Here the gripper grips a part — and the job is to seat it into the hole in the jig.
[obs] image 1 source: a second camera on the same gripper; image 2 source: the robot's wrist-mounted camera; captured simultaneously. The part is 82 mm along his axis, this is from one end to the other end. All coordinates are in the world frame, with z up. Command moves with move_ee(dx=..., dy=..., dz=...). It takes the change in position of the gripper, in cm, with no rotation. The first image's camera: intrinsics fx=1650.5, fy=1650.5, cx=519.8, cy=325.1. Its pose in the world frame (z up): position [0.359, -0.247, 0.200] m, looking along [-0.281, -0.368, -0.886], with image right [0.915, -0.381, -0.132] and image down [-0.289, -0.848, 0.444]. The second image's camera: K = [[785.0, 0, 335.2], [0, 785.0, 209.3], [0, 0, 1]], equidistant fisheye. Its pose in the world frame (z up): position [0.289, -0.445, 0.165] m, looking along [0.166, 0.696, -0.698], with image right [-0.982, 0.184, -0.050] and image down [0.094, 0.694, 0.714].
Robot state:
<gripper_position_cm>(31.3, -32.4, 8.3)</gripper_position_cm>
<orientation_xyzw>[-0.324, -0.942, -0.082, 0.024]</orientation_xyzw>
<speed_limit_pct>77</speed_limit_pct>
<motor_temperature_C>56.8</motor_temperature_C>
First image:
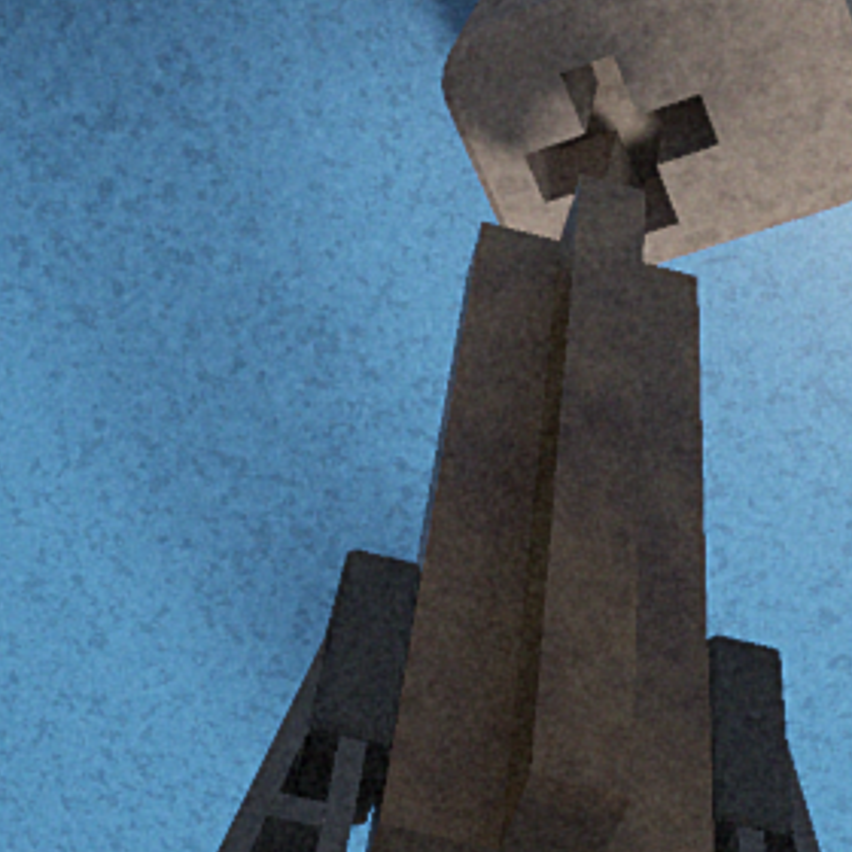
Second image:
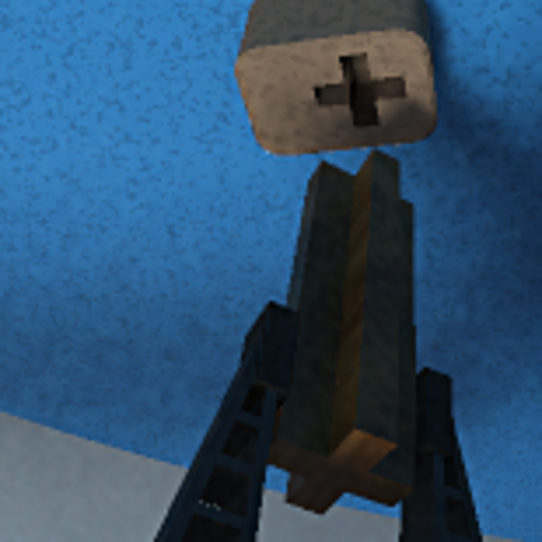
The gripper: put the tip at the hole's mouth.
move_ee(dx=0.1, dy=0.0, dz=-4.1)
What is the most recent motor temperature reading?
56.8 C
